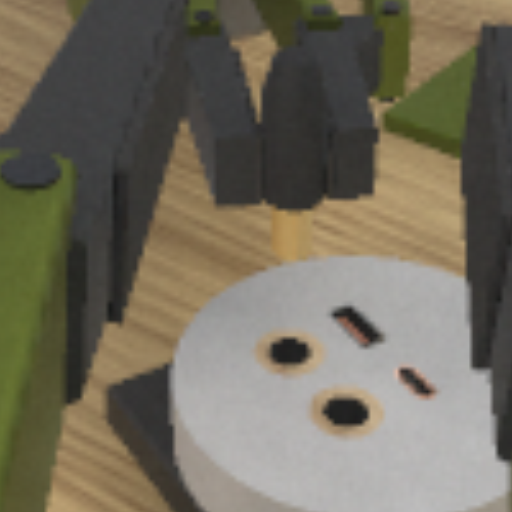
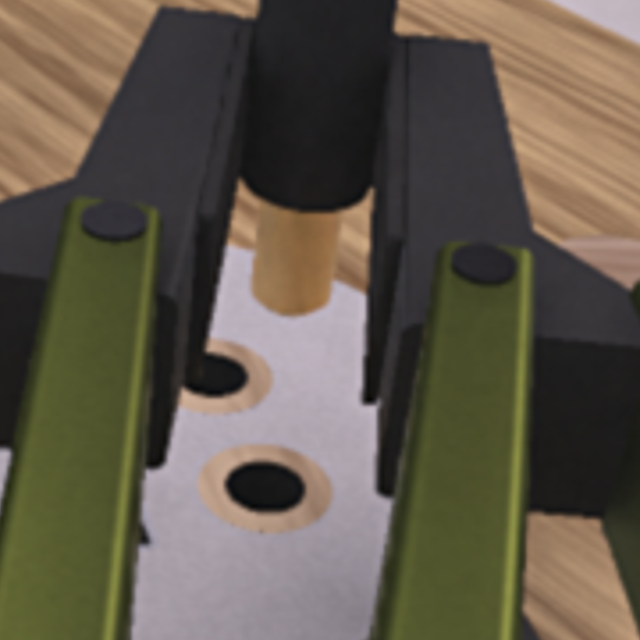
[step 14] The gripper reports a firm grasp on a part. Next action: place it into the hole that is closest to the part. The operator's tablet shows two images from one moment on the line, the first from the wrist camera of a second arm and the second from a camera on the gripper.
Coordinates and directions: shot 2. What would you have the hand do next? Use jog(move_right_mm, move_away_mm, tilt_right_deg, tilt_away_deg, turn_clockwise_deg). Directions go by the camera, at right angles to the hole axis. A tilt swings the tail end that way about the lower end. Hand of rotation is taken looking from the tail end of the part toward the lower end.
jog(0.0, 0.2, 0, 0, 0)
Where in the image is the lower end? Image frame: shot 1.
[292, 252]
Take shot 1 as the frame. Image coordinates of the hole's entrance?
[289, 352]
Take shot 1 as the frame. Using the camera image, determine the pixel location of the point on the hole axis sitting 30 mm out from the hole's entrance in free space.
[292, 231]
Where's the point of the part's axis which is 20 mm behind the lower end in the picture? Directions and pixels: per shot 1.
[293, 166]
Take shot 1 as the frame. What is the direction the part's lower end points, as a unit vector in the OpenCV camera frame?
[0.01, 0.88, 0.48]
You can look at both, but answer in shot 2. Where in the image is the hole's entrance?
[265, 487]
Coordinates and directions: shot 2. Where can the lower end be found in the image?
[289, 301]
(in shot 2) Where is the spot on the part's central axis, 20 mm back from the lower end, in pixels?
[312, 123]
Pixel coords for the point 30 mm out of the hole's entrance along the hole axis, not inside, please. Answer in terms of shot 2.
[295, 254]
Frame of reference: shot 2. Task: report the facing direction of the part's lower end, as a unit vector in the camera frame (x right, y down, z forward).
[-0.08, 0.89, 0.45]
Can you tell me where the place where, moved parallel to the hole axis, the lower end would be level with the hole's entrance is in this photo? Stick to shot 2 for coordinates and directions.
[264, 488]
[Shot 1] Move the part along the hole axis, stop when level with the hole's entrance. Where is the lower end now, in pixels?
[289, 351]
